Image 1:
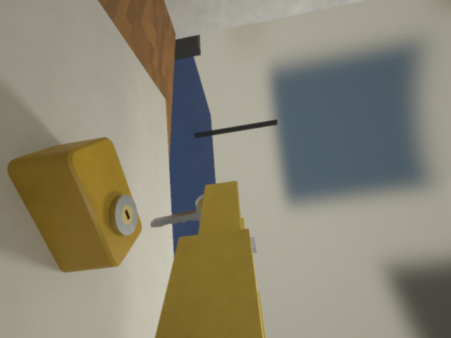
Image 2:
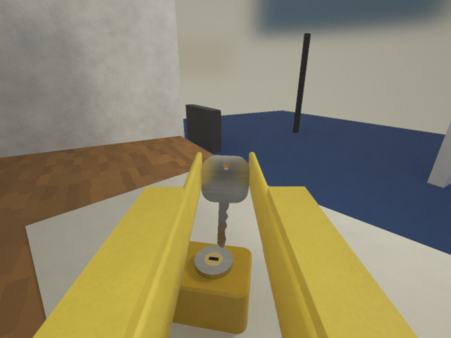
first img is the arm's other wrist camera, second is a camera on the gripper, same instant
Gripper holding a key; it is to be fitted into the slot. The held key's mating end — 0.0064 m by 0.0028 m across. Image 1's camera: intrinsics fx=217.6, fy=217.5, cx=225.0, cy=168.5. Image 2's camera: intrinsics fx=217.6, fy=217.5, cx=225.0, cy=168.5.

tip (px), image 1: (150, 224)
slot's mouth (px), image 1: (127, 214)
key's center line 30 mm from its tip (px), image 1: (197, 214)
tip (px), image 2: (222, 246)
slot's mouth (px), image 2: (213, 258)
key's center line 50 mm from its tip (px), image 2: (225, 169)
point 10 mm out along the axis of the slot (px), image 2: (213, 247)
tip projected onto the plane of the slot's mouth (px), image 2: (222, 265)
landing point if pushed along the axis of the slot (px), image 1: (127, 227)
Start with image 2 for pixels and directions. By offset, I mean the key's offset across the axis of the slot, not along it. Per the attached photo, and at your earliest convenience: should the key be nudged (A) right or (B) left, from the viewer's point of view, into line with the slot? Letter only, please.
B
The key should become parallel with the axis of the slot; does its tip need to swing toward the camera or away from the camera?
away
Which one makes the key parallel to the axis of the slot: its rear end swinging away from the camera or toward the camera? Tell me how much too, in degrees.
toward, 10 degrees
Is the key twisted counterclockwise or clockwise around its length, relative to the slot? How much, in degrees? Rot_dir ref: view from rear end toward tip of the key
Can't tell exactly from this view: probably between 16 degrees clockwise and 14 degrees counterclockwise. A closer look or another angle would help.
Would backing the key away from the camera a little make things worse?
No
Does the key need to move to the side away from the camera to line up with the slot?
Yes
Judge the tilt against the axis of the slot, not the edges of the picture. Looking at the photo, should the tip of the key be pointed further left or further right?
It should be pointed further right.
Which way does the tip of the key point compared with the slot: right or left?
Left
